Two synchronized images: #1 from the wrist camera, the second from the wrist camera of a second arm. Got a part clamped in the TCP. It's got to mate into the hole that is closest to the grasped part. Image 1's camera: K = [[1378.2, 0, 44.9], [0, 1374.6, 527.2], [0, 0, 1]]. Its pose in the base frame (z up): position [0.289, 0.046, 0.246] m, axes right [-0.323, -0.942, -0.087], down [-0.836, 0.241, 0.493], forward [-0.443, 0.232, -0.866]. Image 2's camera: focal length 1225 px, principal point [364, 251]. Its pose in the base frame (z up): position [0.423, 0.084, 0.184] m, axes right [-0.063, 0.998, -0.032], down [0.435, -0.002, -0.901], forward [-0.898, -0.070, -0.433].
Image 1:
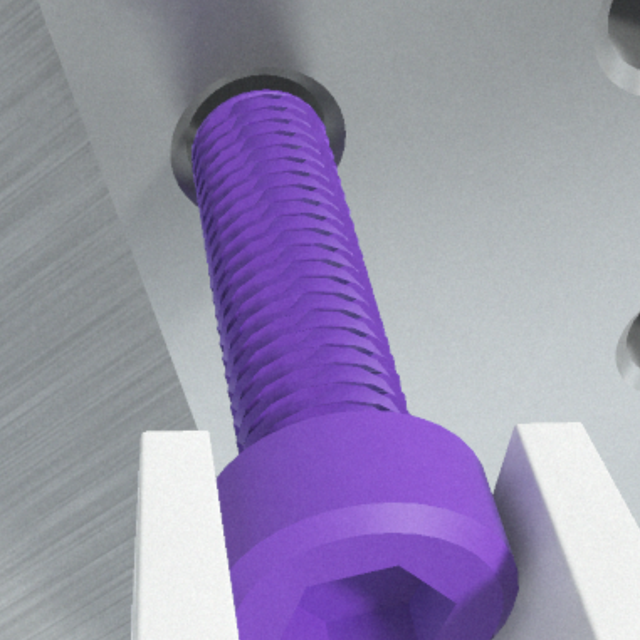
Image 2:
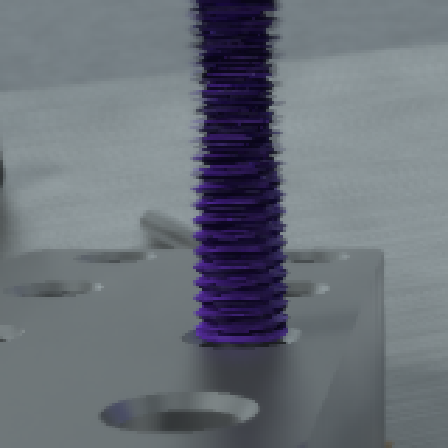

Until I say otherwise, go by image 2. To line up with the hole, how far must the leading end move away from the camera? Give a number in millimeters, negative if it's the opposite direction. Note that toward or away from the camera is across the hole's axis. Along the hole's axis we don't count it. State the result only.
0.0

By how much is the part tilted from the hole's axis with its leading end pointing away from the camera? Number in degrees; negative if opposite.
0

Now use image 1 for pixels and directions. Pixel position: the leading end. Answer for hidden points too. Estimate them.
[257, 148]

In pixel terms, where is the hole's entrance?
[257, 147]

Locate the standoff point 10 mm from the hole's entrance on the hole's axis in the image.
[268, 196]

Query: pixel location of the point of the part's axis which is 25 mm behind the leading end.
[287, 278]

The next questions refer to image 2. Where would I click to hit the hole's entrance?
[242, 335]

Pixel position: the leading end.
[242, 334]

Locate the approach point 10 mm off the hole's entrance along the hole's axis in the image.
[240, 276]

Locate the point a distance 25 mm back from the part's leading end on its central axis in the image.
[238, 184]

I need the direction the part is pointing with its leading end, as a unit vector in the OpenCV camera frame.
[0.01, 0.99, 0.13]

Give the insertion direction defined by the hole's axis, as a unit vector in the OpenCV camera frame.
[0.01, 0.99, 0.13]

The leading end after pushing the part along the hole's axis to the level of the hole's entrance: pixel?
[242, 335]

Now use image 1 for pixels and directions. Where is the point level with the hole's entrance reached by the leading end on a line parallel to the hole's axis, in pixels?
[257, 147]
